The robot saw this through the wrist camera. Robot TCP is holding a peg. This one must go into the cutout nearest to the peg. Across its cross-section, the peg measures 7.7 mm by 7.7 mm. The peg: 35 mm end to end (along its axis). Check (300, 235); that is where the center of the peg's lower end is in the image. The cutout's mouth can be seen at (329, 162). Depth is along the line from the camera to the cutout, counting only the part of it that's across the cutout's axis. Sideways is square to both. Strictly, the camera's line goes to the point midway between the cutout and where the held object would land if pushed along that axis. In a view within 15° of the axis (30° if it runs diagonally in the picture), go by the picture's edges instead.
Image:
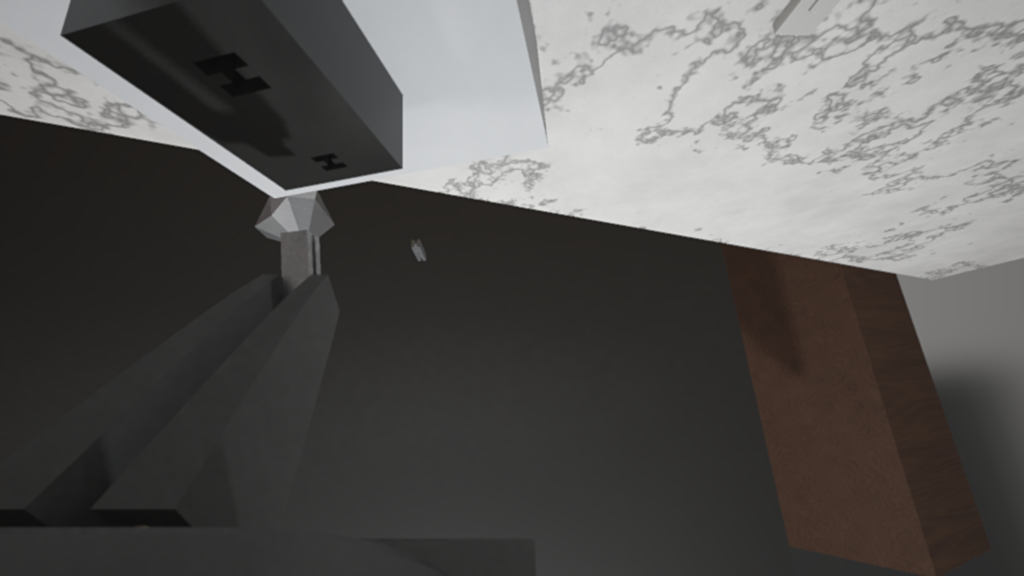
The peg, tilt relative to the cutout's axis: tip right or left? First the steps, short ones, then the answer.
Tip at (300, 235)
10 mm back along its center line: (301, 267)
If it were straight, that would be at (297, 266)
The difference has a component of 3.7 px right
At about 3.81 px/mm, that's 3.7 / 3.81 = 1.0 mm
Its tail end leans asin(1.0 / 10) = 6° that way, so its tip points left
=> left
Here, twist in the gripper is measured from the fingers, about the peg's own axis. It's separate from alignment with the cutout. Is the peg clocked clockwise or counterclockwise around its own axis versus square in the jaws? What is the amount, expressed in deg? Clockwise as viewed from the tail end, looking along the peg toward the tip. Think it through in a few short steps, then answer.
Across its tip, its midline runs from (287, 236) to (313, 233)
Square in the fingers, that would run from (287, 236) to (313, 233)
So it's rolled about 0°
=> 0 deg
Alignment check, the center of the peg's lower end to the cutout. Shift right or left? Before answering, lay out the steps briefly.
Tip at (300, 235), cutout at (329, 162)
Gap along the axis ≈ 23.6 mm
Pushed straight in, it lands at (305, 166)
Its miss has a component of 23.6 px left
Scale that way ≈ 3.55 px/mm
Offset = 23.6 / 3.55 = 6.6 mm
=> right
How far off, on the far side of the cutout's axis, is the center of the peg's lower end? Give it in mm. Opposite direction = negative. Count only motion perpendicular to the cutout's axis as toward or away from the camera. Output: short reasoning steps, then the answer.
Tip at (300, 235), cutout at (329, 162)
Gap along the axis ≈ 23.6 mm
Pushed straight in, it lands at (305, 166)
Its miss has a component of 8.3 px away from the camera
Scale that way ≈ 1.73 px/mm
Offset = 8.3 / 1.73 = 4.8 mm
=> 4.8
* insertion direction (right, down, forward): [-0.07, -0.96, 0.28]
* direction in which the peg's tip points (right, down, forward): [-0.12, -0.98, 0.17]
